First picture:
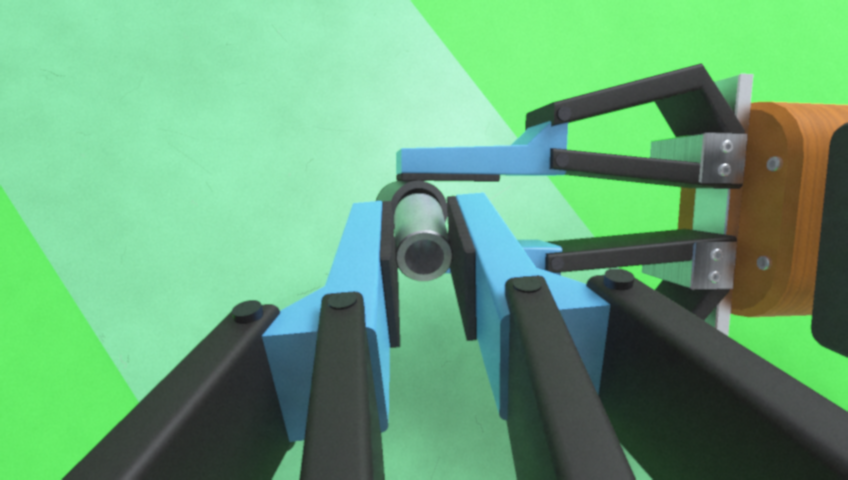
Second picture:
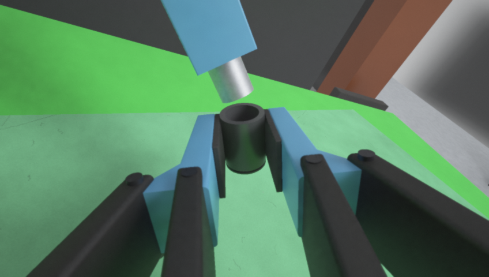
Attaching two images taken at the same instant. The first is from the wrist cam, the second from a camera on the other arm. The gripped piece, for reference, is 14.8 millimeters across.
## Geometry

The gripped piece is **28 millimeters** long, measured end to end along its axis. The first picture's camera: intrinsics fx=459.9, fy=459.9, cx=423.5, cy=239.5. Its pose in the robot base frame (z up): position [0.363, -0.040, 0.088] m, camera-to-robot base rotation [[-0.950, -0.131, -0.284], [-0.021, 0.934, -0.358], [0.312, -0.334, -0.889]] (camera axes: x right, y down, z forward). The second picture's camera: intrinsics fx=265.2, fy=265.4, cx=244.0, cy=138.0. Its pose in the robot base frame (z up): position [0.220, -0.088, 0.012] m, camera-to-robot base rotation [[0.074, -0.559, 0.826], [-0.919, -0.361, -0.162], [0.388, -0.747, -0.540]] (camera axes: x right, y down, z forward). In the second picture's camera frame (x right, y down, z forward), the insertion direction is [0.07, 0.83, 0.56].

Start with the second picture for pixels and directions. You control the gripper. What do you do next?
Swing the gripped piece's rear end 18° to the right and 11° nearer to the camera, pivoting on its leading end. Shift the gripped piece 1 mm to the right and 2 mm nearer to the camera. Then slide it straight in.
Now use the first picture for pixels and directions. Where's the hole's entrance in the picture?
x=418, y=211
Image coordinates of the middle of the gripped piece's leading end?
x=418, y=216
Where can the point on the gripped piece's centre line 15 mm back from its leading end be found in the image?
x=421, y=236
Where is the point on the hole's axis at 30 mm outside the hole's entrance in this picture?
x=448, y=218
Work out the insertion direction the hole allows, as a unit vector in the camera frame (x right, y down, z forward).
[-0.27, -0.12, 0.96]
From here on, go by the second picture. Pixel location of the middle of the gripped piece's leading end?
x=237, y=95
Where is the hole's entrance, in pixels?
x=241, y=112
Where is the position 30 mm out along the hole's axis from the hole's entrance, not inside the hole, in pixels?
x=236, y=42
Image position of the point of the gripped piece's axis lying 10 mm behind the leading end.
x=228, y=73
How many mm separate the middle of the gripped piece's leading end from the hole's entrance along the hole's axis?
7 mm
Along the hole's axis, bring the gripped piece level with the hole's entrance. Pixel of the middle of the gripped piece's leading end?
x=239, y=110
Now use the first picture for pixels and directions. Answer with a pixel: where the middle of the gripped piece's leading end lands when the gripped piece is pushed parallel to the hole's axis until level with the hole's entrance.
x=412, y=214
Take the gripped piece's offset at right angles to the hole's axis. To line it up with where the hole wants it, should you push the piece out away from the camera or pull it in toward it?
Push out
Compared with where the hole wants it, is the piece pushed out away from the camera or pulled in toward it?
Pulled in
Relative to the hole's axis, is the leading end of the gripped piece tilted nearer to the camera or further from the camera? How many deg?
6° further
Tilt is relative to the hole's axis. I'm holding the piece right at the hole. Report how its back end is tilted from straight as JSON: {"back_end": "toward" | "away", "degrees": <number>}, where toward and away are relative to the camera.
{"back_end": "toward", "degrees": 6}
